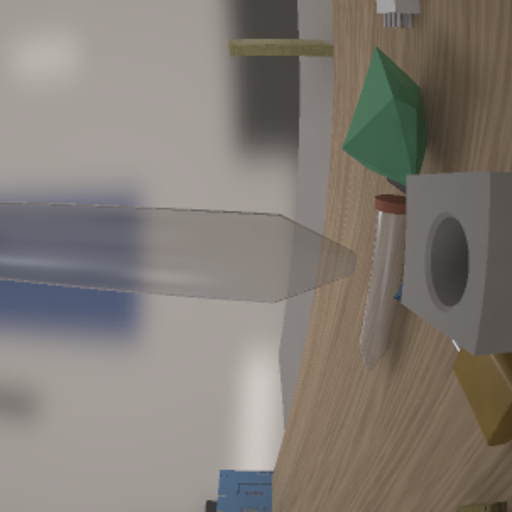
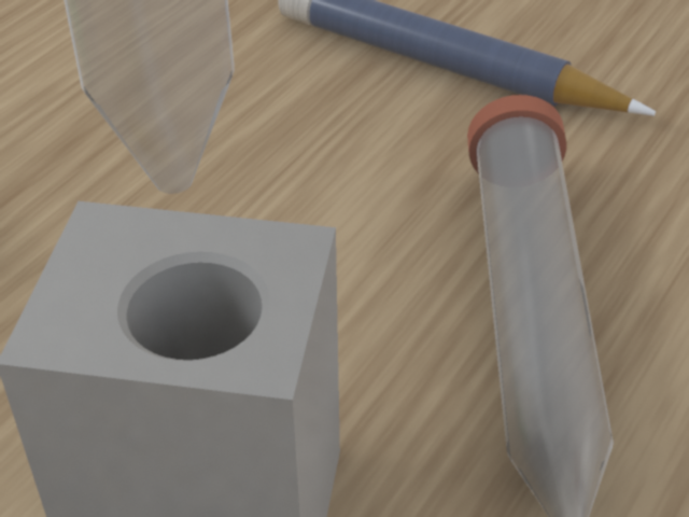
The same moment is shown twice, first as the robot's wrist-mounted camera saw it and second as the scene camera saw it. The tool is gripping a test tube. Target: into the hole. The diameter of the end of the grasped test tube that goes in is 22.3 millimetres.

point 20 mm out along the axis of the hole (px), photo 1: (379, 262)
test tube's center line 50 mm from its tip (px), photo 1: (159, 251)
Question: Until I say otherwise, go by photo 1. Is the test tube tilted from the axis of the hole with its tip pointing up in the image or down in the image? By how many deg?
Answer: down, 3 deg
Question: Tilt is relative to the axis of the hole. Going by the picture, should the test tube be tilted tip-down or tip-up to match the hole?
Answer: tip-up
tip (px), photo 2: (174, 183)
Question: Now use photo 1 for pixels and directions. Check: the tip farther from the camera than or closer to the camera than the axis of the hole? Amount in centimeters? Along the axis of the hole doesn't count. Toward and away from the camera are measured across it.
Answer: farther, 0.04 cm
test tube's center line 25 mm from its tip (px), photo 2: (153, 41)
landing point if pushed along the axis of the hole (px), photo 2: (191, 303)
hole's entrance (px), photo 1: (445, 262)
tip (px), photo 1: (353, 263)
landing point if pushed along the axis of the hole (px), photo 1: (444, 262)
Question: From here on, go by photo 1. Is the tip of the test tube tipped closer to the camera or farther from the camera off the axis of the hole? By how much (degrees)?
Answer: closer, 1 deg
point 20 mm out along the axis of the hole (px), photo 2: (181, 216)
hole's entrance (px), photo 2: (193, 303)
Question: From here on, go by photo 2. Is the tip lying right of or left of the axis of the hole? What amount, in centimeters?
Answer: left, 0.04 cm
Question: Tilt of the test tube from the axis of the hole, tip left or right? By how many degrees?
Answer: 0 deg
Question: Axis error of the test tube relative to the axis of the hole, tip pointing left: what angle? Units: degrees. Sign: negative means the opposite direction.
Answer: 0
